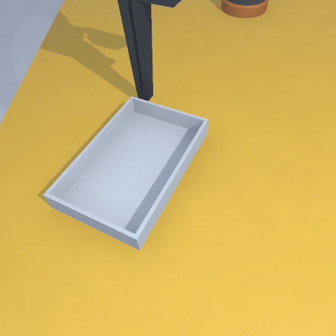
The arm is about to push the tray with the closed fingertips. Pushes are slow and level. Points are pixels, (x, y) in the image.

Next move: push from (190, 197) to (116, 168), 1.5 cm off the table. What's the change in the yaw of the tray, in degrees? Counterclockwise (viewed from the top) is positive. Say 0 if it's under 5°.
-21
